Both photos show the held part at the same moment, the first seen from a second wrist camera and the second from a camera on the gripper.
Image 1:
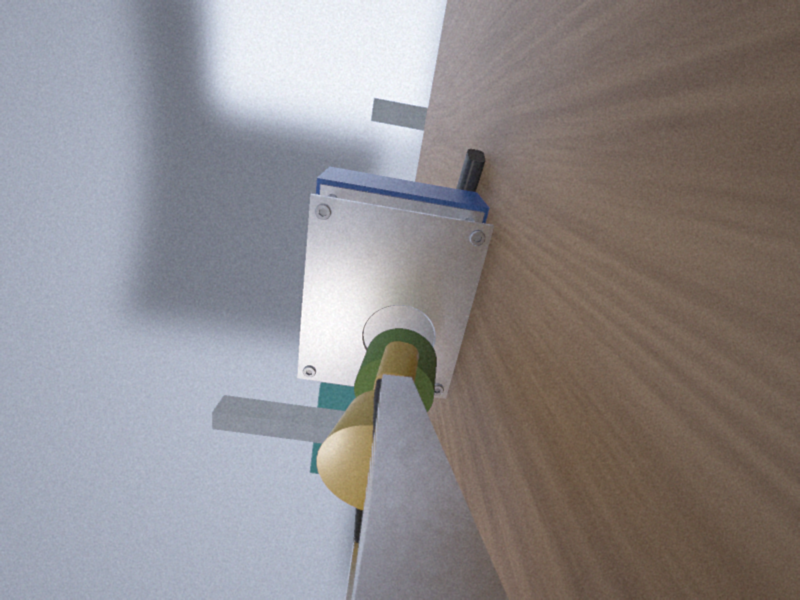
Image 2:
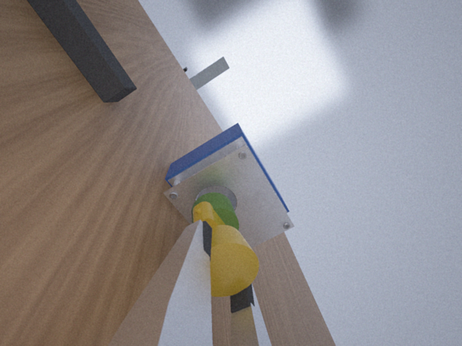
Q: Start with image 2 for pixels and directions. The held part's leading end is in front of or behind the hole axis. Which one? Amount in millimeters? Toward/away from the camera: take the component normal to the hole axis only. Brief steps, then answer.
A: Image 2: tip at [212, 209], hole at [216, 203]
Image 1: tip at [401, 357], hole at [398, 337]
Let g be the gap along the axis, d the offset away from image 2's camera, and s the offset to the right in image 2
s ≈ -3.4 mm
In image 2 it looks 4.2 mm out along the axis: 0.54 g + 0.84 d + 0.01 s = 4.2
In image 1 it looks 8.5 mm out along the axis: 0.52 g - 0.65 d - 0.55 s = 8.5
Solving: g = 10.6 mm, d = -1.7 mm
So: in front, 1.7 mm
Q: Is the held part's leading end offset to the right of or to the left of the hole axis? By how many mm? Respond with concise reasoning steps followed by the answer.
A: Tip at [212, 209], hole at [216, 203]
Gap along the axis ≈ 10.5 mm
Pushed straight in, it lands at [212, 202]
Its miss has a component of 4.3 px to the left
Scale that way ≈ 1.27 px/mm
Offset = 4.3 / 1.27 = 3.4 mm
So: left, 3.4 mm
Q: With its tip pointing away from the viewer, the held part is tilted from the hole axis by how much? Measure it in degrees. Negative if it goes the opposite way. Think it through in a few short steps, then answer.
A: Tip at [212, 209]
50 mm back along its center line: [222, 255]
If it were straight, that would be at [212, 261]
The difference has a component of 4.3 px toward the viewer
At about 1.35 px/mm, that's 4.3 / 1.35 = 3.2 mm
Its back end leans asin(3.2 / 50) = 4° that way, so its tip points away from the viewer
So: 4
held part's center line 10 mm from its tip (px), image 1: [398, 371]
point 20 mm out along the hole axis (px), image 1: [398, 363]
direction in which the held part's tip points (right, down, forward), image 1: [0.13, -0.42, 0.90]
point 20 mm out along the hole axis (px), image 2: [217, 219]
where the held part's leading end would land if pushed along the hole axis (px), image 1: [401, 344]
